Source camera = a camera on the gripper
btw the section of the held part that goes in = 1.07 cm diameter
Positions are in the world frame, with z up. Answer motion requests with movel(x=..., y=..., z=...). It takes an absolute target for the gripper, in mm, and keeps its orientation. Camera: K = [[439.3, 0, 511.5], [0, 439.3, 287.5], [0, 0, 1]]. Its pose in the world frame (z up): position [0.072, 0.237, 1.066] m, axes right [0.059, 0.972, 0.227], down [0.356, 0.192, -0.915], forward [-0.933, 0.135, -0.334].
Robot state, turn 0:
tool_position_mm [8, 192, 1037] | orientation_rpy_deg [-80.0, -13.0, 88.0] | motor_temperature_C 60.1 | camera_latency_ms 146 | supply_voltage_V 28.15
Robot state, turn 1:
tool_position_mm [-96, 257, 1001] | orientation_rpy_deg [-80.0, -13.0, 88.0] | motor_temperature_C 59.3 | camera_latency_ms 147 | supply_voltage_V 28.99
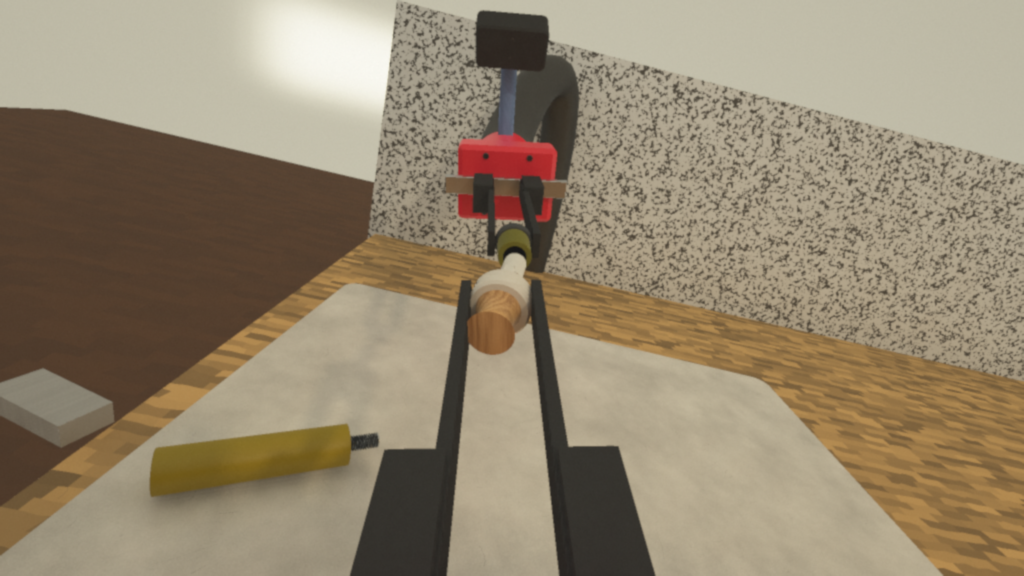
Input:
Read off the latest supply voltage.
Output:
28.99 V
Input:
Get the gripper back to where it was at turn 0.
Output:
movel(x=8, y=192, z=1037)
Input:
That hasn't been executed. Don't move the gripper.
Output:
movel(x=-96, y=257, z=1001)
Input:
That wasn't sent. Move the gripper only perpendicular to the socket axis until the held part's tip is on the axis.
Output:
movel(x=-96, y=258, z=999)
